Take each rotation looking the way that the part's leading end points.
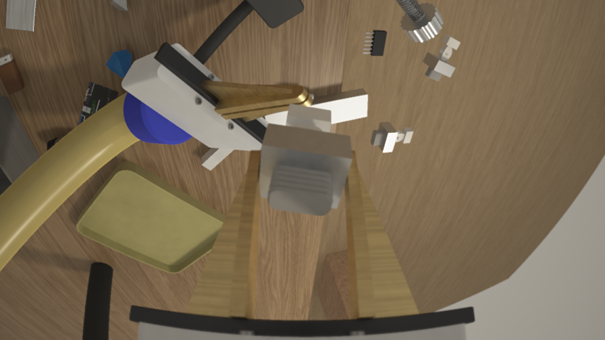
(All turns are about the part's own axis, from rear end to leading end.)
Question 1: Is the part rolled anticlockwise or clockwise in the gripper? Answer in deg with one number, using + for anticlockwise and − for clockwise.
-8
